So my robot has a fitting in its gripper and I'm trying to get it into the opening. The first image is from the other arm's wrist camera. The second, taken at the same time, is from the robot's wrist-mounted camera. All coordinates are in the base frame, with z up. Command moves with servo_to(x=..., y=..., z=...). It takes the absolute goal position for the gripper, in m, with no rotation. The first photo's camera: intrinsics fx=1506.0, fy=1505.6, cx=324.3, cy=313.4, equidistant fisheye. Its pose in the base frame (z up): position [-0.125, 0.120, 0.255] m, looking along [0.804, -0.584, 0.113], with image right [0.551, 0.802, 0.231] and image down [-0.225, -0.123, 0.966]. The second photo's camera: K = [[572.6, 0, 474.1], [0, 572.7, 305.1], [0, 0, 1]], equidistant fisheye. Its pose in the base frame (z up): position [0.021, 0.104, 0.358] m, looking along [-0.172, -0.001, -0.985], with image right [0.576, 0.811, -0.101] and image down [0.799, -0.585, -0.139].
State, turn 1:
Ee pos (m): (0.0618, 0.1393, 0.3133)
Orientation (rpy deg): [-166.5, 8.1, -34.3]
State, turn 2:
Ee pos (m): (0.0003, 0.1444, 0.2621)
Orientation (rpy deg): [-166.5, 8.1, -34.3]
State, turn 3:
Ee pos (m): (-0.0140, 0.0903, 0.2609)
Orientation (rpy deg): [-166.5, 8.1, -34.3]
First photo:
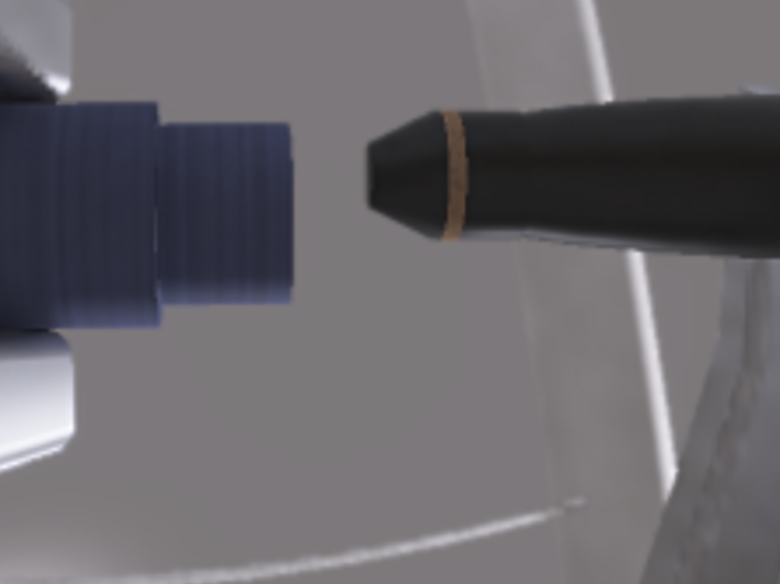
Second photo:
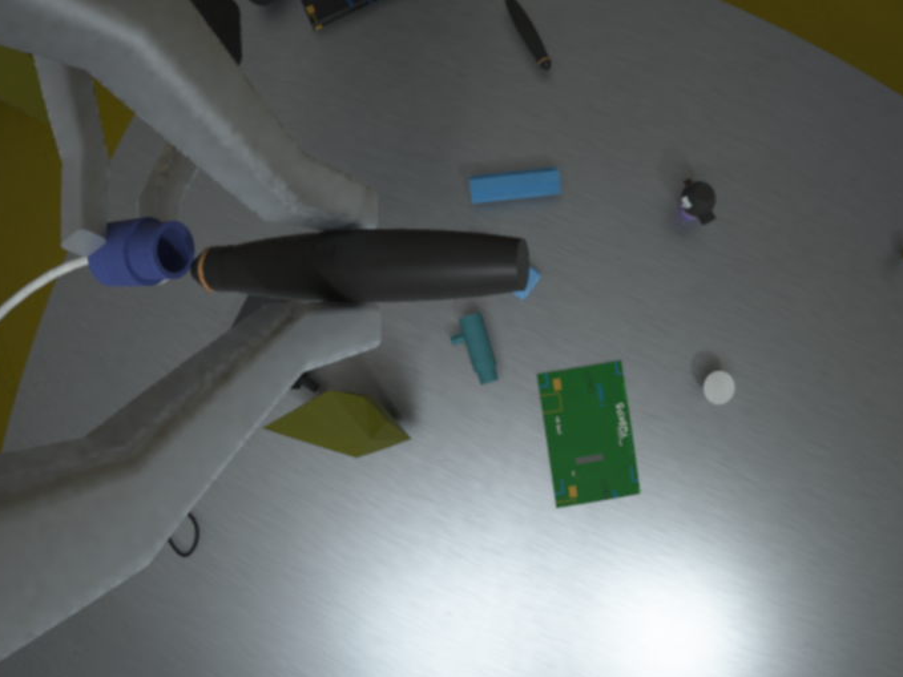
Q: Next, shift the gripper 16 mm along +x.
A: servo_to(x=0.0020, y=0.0903, z=0.2609)
